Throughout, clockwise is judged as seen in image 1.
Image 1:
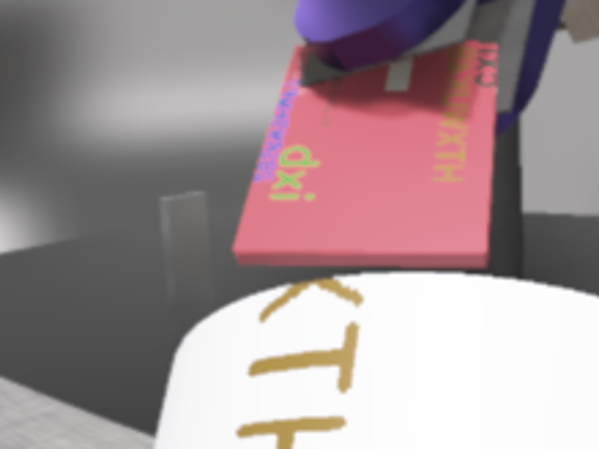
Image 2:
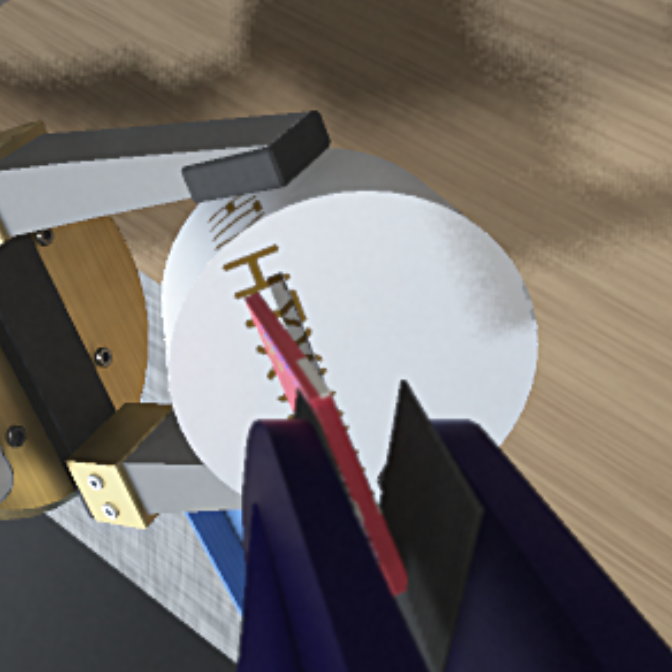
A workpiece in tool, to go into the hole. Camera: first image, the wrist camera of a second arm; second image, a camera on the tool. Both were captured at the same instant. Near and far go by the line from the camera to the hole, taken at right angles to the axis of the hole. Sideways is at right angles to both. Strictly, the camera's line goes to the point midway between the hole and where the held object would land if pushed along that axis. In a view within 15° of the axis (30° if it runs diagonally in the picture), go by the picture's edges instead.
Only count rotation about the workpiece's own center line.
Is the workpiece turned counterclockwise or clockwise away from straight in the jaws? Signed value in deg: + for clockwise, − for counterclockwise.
+25
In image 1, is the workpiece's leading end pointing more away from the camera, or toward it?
Toward
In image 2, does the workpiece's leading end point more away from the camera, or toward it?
Away
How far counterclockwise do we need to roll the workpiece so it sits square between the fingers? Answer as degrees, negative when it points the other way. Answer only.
+25
